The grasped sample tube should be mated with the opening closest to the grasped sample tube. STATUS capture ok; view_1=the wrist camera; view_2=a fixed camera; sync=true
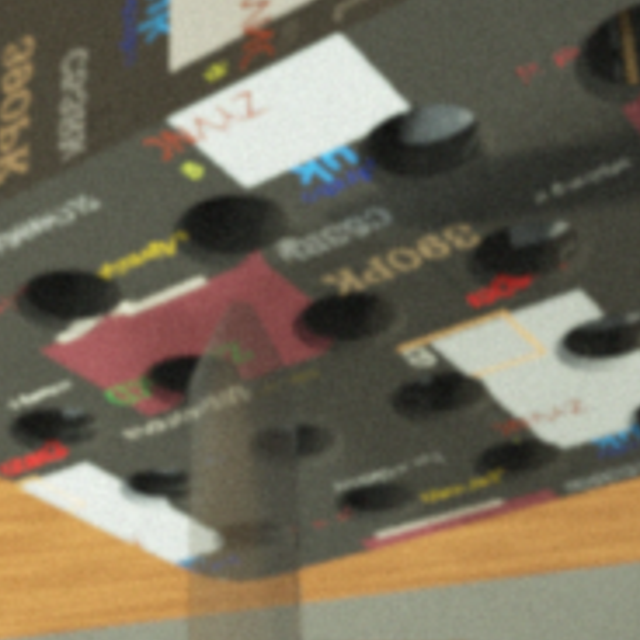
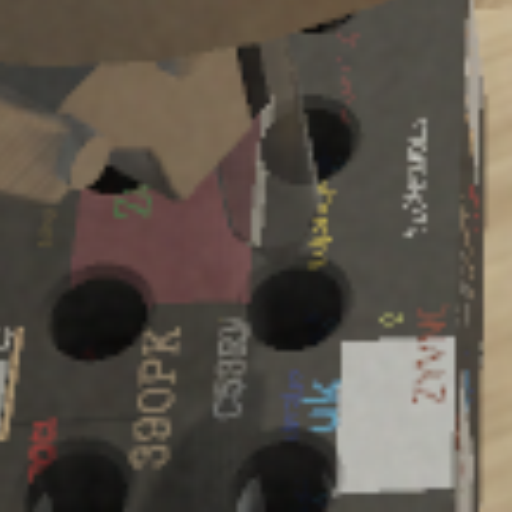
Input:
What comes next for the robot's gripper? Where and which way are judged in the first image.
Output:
It's lined up and straight, so slide it straight in.
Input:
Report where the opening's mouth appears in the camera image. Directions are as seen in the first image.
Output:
[236, 233]
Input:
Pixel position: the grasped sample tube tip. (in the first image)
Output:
[240, 307]
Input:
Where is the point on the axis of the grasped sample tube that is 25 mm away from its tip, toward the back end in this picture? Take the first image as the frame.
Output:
[244, 584]
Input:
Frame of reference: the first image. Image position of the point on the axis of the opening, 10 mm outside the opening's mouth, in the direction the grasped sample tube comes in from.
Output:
[237, 333]
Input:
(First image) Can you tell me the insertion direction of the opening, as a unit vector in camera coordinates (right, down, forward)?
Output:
[-0.01, -0.92, 0.39]
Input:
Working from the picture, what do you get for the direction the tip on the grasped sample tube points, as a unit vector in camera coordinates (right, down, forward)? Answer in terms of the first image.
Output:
[-0.01, -0.92, 0.39]
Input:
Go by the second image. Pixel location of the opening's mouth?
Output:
[294, 303]
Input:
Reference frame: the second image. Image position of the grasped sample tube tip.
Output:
[283, 258]
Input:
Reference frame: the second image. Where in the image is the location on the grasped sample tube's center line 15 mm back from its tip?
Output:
[263, 158]
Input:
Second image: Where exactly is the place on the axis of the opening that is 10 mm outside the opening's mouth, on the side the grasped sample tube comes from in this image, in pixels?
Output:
[281, 239]
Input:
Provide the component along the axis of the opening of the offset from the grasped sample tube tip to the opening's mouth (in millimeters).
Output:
7.4 mm
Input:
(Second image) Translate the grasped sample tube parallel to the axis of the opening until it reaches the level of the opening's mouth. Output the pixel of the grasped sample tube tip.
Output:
[292, 305]
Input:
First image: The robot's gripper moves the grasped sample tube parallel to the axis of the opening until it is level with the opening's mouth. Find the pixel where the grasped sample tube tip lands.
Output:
[239, 232]
